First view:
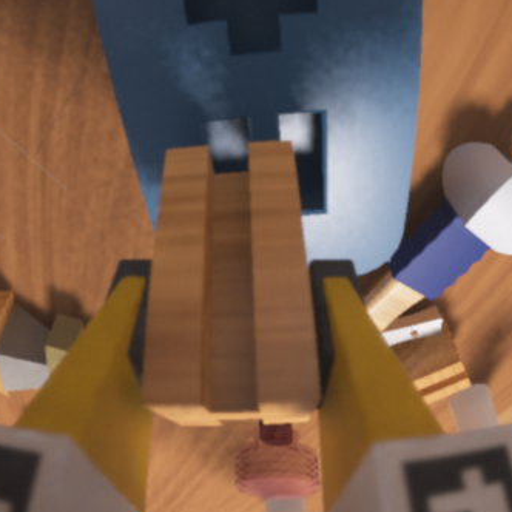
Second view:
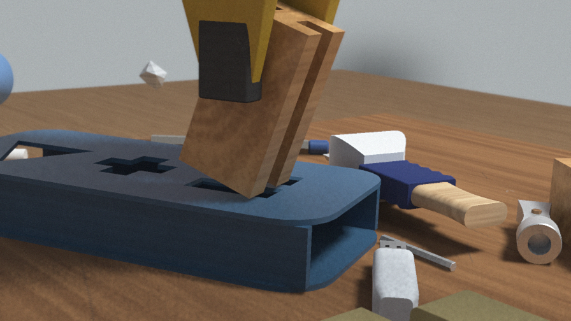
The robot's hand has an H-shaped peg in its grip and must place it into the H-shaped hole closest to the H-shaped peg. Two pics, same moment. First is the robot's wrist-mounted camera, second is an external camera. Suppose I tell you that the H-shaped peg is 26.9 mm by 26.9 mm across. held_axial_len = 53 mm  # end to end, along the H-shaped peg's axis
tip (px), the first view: (234, 184)
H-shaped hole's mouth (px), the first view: (268, 169)
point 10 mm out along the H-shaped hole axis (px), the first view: (269, 190)
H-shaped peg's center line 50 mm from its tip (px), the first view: (237, 401)
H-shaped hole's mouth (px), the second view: (245, 181)
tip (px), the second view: (235, 170)
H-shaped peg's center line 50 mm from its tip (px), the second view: (286, 24)
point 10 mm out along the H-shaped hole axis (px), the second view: (246, 152)
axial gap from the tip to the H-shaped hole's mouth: 5.6 mm
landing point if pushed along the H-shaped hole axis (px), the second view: (234, 187)
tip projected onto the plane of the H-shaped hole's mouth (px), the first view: (235, 173)
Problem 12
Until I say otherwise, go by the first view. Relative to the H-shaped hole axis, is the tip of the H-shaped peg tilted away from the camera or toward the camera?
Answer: toward
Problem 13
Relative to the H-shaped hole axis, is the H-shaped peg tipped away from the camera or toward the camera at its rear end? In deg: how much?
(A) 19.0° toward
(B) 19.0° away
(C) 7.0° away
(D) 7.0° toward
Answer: B
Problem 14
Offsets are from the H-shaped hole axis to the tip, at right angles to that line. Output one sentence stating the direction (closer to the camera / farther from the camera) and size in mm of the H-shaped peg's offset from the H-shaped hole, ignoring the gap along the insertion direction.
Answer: The H-shaped peg is 1.1 mm farther from the camera.
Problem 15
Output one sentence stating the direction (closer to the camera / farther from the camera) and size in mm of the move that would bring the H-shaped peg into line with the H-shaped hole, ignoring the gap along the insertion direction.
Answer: Move it 1.1 mm closer to the camera.
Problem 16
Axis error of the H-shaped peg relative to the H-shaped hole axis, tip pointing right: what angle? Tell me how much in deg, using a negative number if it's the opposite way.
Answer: -1.7
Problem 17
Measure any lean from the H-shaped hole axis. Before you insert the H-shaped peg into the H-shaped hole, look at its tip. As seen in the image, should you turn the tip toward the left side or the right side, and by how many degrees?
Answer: The right side, 1.7 degrees
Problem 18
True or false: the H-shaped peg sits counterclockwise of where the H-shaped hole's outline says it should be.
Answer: False.
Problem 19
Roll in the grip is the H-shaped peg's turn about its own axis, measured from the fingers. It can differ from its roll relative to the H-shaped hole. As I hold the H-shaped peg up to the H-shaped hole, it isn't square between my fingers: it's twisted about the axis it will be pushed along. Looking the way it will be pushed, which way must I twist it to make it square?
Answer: Clockwise
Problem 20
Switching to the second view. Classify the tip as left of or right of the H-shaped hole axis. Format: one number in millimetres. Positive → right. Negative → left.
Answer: -3.5
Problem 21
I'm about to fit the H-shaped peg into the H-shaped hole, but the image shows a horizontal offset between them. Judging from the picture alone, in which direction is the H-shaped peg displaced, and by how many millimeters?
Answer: Left, 3.5 mm.
